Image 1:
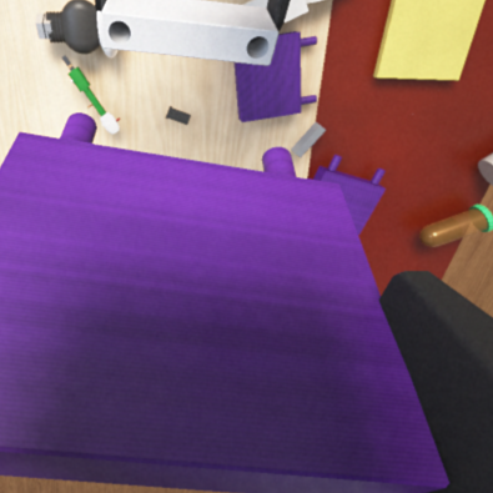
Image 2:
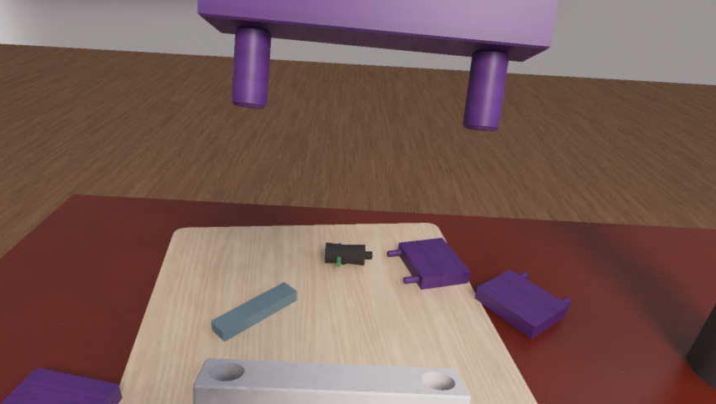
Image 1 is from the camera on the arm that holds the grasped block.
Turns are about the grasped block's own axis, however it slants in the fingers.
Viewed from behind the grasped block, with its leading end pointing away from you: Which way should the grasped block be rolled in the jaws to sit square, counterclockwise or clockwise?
Counterclockwise
